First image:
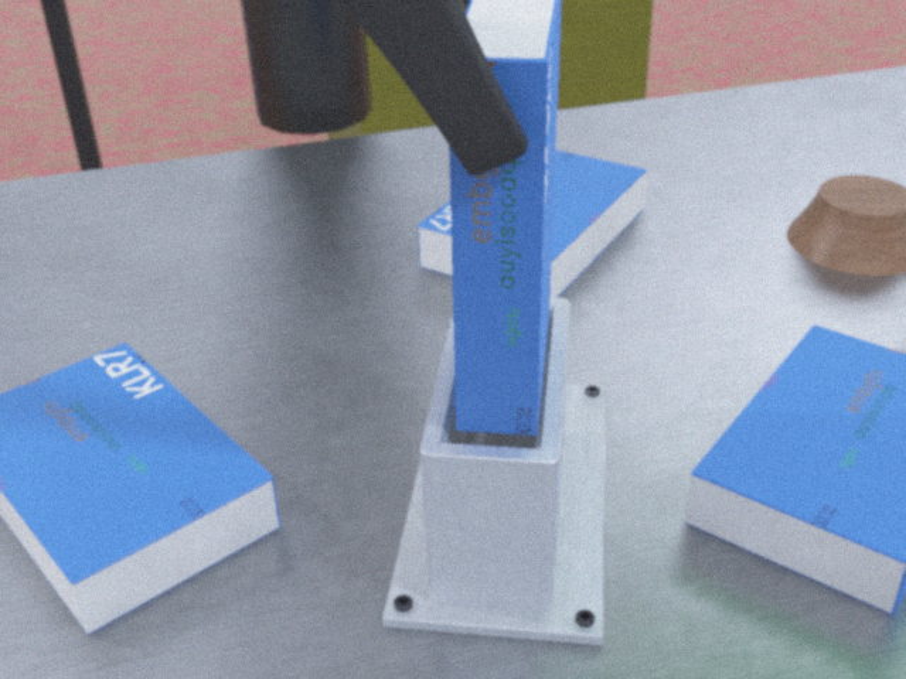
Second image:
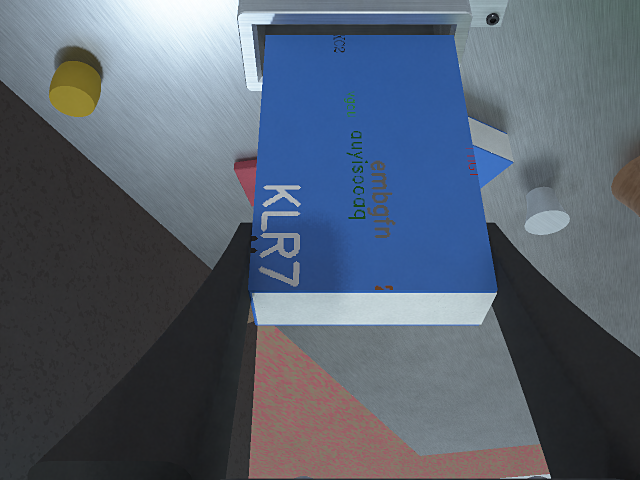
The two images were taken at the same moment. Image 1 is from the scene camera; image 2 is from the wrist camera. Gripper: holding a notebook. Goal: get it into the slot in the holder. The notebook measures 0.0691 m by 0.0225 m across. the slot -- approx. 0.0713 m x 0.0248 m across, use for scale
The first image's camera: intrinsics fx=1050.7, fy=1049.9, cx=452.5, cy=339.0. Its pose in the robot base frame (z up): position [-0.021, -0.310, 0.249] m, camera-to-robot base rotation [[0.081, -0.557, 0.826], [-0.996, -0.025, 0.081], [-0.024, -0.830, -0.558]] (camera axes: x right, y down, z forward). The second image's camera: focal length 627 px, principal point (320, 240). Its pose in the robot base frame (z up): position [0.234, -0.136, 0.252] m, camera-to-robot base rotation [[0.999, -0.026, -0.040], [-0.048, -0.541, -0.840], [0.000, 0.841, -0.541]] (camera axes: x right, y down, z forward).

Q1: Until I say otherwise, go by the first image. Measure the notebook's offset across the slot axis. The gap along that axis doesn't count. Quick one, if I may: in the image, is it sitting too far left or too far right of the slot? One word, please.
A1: right
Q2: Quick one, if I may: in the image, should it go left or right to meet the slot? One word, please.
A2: left
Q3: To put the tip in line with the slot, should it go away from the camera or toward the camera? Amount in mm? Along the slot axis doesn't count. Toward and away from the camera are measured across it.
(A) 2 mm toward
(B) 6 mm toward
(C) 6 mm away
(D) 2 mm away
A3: A
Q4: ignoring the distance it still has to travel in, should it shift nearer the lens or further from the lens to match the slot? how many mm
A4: nearer the lens, 2 mm
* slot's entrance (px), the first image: (502, 367)
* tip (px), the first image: (507, 363)
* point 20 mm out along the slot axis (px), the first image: (502, 312)
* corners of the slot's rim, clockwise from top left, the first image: (474, 303), (549, 307), (535, 445), (446, 439)
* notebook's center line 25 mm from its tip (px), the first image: (507, 293)
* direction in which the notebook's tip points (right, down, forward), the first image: [0.02, 0.83, 0.56]
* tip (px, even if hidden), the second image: (358, 58)
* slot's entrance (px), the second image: (352, 54)
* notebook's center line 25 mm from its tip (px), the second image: (360, 105)
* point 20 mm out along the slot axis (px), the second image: (354, 92)
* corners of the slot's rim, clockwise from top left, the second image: (256, 27), (451, 27), (440, 79), (261, 79)
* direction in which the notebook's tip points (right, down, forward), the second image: [0.00, -0.84, 0.54]
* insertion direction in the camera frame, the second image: [0.00, -0.84, 0.54]
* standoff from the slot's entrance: 0 mm
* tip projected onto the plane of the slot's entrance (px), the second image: (358, 57)
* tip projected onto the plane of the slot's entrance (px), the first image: (506, 364)
